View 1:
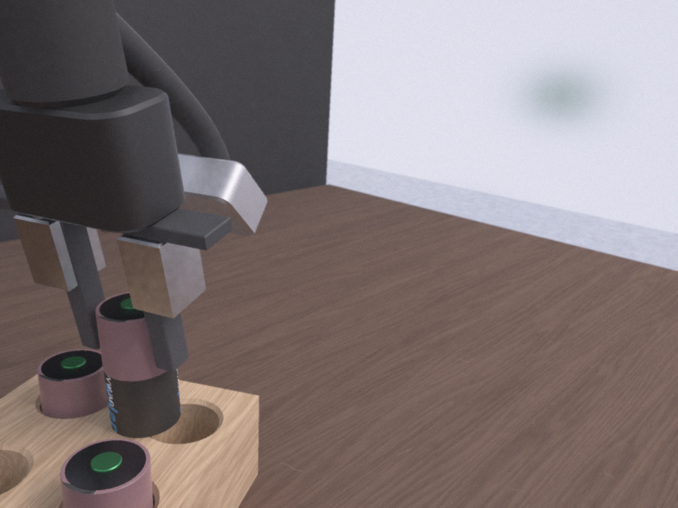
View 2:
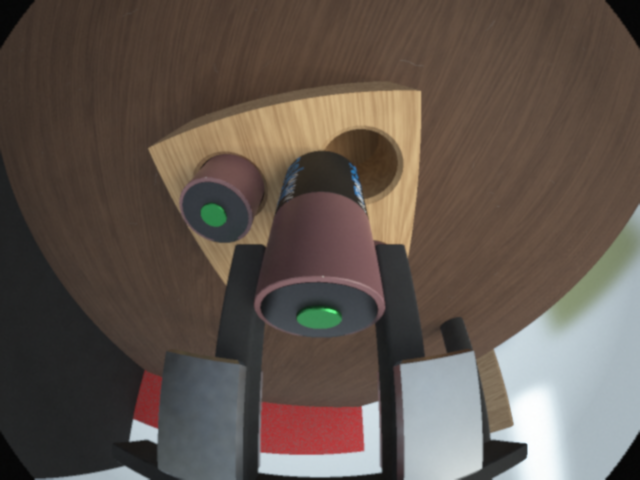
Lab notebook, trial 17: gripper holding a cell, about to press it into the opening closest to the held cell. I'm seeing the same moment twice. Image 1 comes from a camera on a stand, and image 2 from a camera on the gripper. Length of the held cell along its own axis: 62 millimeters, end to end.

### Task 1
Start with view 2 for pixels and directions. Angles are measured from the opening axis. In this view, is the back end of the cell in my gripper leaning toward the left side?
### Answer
Yes

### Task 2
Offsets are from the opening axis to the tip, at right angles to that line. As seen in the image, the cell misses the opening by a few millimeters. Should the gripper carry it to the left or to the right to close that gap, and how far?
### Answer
To the right, 18 mm

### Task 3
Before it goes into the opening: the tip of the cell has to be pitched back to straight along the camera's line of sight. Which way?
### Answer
Away from the lens

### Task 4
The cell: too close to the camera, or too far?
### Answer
Too far
